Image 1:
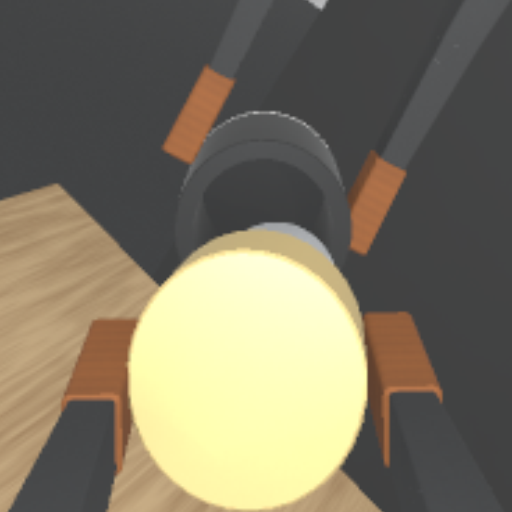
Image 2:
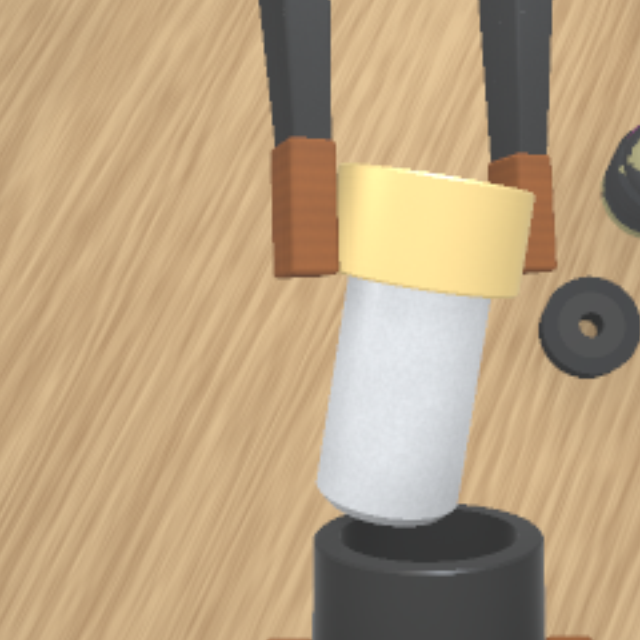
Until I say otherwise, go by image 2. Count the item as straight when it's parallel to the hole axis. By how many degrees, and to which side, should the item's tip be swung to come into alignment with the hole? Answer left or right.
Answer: 9 degrees, right
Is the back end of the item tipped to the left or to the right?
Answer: right
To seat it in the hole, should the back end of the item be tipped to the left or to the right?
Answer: left
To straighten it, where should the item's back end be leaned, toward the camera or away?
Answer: It should be leaned away from the camera.
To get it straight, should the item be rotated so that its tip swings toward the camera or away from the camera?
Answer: Toward the camera
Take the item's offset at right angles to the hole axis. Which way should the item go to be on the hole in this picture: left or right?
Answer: right
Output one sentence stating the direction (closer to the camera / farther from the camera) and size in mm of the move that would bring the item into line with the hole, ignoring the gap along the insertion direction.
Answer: Move it 7.7 mm closer to the camera.
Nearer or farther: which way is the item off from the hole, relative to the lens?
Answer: Farther
